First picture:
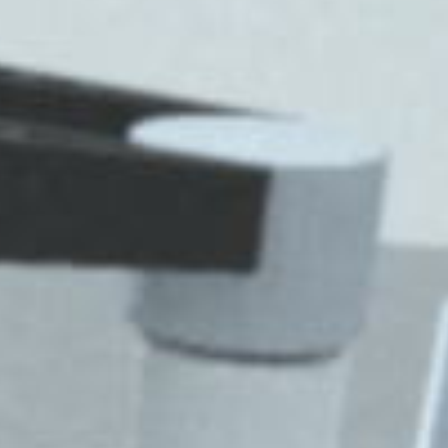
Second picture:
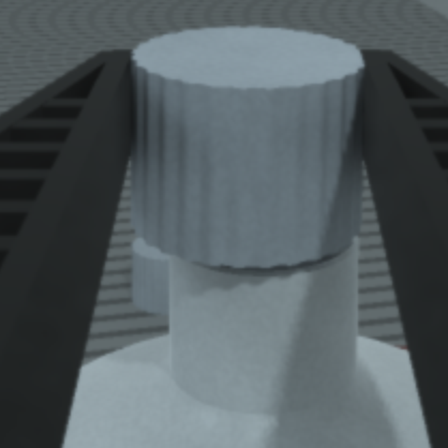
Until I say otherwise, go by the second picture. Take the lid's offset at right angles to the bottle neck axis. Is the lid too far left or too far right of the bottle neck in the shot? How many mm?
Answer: Left, 2 mm
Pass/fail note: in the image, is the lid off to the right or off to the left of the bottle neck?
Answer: Off to the left
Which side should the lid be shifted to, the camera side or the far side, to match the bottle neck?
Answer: The far side, 1 mm.
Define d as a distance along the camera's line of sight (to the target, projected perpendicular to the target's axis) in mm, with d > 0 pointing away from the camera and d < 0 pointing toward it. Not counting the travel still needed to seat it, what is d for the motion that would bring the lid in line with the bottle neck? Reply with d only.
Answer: 1
